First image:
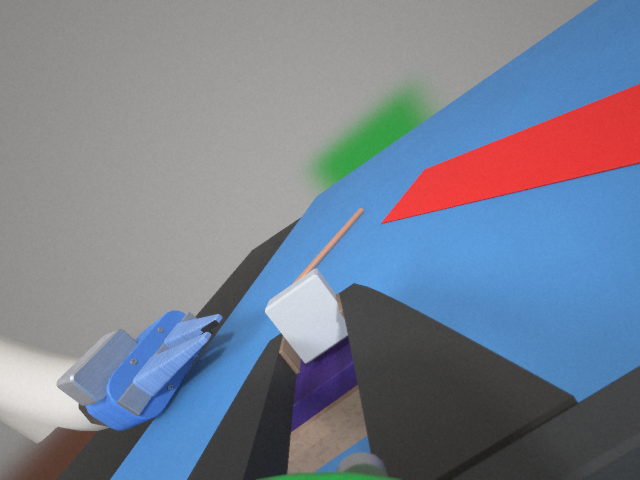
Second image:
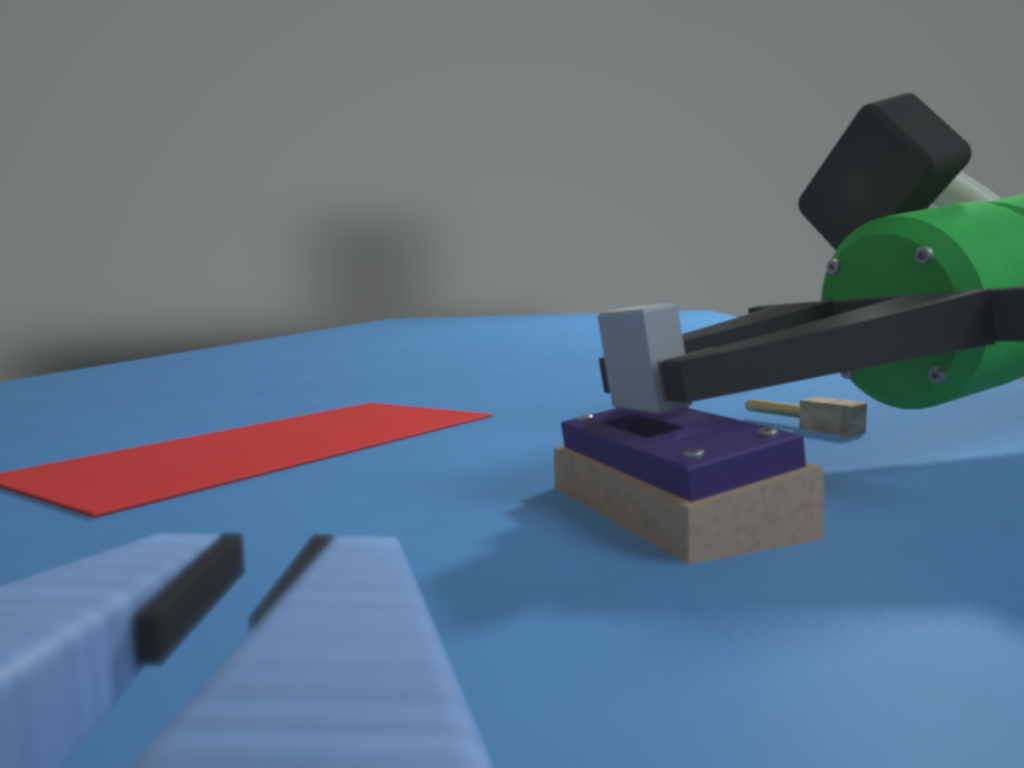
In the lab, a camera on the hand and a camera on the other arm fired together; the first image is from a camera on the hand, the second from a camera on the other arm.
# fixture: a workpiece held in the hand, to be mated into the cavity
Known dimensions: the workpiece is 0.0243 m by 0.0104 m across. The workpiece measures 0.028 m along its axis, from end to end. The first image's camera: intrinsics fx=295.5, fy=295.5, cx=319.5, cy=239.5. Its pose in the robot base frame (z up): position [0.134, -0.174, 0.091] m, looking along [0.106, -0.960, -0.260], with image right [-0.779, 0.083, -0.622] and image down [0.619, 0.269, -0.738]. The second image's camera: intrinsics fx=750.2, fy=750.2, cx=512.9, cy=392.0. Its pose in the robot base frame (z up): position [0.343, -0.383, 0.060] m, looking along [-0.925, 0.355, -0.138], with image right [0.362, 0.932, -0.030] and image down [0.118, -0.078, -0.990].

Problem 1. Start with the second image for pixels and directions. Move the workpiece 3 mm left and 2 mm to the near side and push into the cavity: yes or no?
No. Tilt the workpiece's tail end 3° to the near side, pivoting on its leading end. Then make that move, and push it straight in.

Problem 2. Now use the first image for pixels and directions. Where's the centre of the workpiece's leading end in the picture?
[331, 341]

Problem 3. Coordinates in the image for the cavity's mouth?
[337, 343]

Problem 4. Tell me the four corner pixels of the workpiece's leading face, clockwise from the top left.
[308, 351], [353, 321], [355, 330], [308, 362]

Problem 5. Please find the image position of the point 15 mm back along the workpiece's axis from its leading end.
[309, 312]

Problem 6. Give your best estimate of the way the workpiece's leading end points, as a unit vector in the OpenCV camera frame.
[0.58, 0.80, 0.13]

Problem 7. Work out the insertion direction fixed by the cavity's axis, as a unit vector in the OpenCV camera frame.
[0.63, 0.77, 0.13]

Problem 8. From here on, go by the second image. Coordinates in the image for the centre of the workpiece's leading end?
[651, 407]

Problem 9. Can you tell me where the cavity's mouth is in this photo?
[640, 425]

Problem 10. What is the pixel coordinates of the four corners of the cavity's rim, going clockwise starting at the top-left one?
[599, 422], [635, 413], [685, 427], [647, 438]

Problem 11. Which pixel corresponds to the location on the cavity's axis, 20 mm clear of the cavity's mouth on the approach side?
[631, 353]

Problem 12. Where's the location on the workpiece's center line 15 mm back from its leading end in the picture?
[642, 353]

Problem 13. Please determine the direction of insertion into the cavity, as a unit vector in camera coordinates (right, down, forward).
[0.16, 0.97, 0.19]

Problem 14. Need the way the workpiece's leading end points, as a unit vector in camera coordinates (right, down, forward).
[0.18, 0.97, 0.13]

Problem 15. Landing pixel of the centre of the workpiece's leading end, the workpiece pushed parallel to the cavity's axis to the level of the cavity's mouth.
[652, 422]

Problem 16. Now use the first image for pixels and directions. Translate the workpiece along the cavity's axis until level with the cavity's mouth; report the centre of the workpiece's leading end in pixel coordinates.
[337, 348]

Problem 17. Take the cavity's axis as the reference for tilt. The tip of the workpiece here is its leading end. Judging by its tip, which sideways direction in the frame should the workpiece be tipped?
Right

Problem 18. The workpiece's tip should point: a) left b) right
b

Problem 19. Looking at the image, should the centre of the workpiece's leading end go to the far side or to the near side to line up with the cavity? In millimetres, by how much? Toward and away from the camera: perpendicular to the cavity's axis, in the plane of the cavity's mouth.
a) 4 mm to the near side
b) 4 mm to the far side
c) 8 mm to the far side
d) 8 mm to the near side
b

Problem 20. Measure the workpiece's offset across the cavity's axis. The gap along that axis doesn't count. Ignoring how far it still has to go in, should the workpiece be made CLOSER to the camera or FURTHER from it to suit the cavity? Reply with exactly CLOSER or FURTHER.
FURTHER
